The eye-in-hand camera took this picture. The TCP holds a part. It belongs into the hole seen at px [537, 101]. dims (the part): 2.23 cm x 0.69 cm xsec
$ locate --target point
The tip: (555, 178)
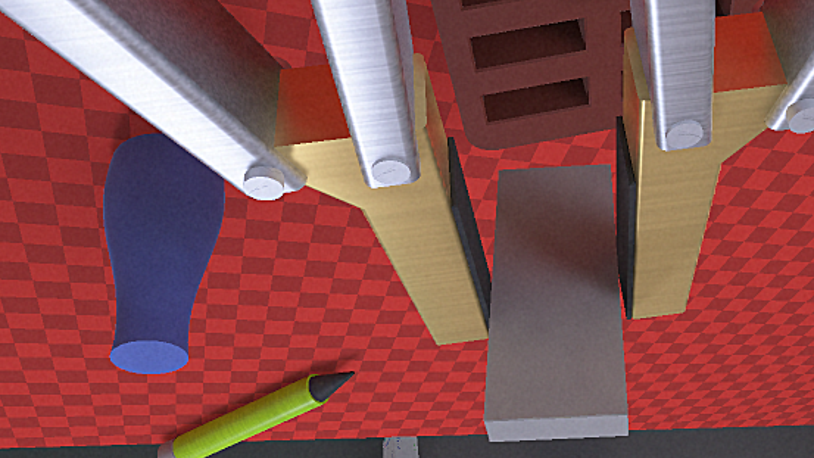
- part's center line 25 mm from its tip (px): (556, 274)
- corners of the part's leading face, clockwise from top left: (498, 169), (610, 163), (611, 188), (502, 194)
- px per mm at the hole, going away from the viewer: 3.1
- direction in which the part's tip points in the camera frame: [-0.03, -0.77, 0.63]
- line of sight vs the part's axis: 43°
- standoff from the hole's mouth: 29.5 mm
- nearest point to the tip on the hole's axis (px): (560, 202)
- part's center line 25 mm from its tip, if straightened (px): (579, 282)
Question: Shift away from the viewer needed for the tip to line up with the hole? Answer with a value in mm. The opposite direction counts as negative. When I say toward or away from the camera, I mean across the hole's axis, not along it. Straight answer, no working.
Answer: 7.8
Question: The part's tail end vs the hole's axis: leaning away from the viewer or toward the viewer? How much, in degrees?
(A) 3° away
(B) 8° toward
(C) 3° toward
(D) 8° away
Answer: B
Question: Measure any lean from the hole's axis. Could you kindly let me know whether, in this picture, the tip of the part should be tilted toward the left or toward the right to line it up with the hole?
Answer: The tip should be tilted toward the left.
